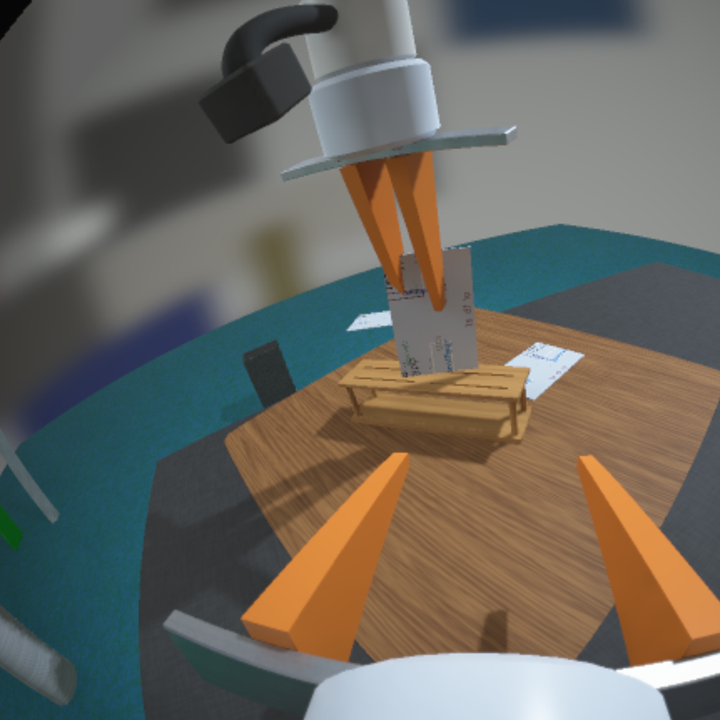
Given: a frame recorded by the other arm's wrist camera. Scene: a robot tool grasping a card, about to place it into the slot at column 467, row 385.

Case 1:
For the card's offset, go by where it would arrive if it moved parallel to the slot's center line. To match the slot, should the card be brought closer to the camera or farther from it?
Closer

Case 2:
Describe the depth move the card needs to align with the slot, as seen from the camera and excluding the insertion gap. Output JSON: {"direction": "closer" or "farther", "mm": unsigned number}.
{"direction": "closer", "mm": 16.2}

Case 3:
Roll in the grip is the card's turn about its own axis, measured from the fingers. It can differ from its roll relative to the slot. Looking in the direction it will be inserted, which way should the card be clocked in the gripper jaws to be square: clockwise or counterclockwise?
Clockwise

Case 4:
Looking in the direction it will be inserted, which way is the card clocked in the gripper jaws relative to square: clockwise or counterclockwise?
Counterclockwise

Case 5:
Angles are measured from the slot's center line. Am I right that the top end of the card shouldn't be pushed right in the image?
Yes

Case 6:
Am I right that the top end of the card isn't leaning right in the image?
No

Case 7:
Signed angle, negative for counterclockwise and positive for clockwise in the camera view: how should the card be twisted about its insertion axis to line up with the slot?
25.9°

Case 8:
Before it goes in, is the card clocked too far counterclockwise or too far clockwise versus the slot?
counterclockwise

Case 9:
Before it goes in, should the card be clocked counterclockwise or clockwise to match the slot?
clockwise

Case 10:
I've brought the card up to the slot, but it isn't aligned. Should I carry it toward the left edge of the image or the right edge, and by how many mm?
The right edge, 17.0 mm

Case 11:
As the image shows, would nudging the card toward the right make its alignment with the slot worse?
No
